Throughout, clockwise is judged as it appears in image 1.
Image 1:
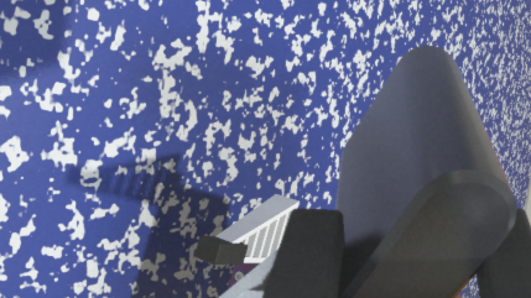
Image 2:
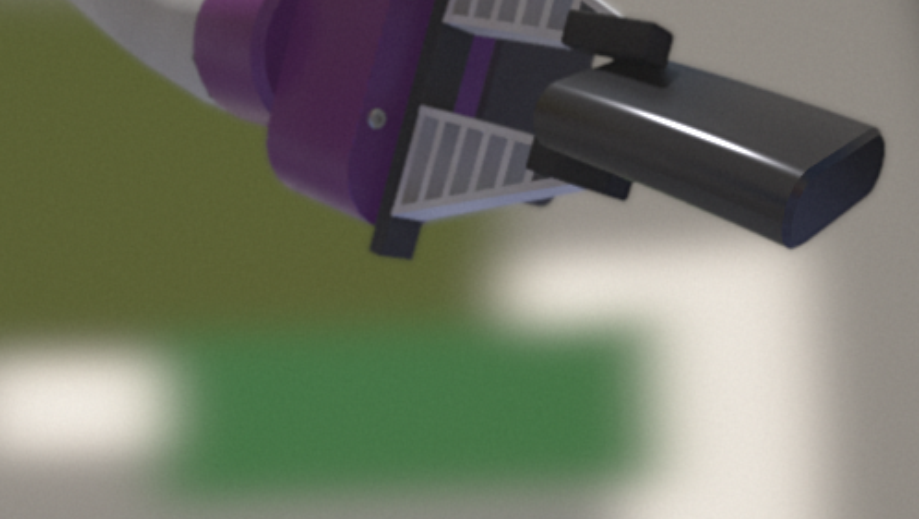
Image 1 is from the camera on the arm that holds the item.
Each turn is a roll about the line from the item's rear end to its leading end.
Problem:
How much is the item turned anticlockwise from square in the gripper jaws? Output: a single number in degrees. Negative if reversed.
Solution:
-32
